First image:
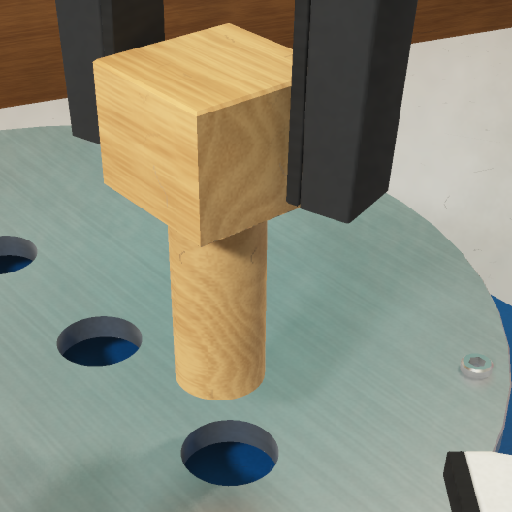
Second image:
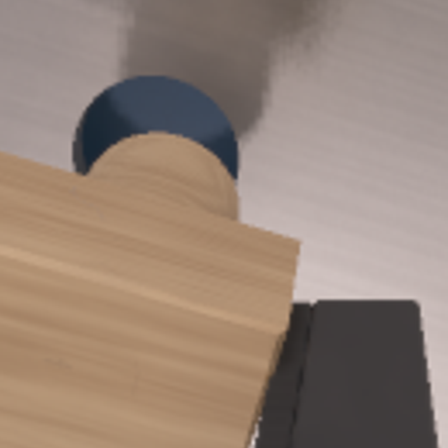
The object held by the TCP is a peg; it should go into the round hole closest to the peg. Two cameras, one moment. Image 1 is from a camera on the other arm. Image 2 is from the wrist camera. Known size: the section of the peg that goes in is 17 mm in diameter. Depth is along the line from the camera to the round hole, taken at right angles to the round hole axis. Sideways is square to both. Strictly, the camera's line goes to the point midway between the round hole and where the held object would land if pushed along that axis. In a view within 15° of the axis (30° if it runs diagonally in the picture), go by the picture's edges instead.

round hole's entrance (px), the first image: [229, 451]
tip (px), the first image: [220, 372]
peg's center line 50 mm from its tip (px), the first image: [215, 123]
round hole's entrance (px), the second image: [156, 157]
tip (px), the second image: [160, 210]
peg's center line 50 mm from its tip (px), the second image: [80, 392]
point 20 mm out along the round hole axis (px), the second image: [130, 206]
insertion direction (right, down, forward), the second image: [-0.01, -0.36, 0.93]
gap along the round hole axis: 18.0 mm
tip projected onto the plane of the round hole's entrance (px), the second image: [181, 166]
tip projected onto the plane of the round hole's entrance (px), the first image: [220, 443]

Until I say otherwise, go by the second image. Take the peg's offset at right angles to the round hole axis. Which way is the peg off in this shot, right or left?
It's off to the right.

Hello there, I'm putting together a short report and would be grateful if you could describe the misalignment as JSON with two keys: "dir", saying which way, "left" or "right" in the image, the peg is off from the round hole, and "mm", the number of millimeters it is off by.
{"dir": "right", "mm": 3.1}

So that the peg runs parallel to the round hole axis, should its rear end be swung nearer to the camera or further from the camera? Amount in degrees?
further, 0.3°

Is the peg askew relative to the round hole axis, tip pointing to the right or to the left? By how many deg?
left, 0.4°

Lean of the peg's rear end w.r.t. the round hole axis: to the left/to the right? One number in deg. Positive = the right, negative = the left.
0.4
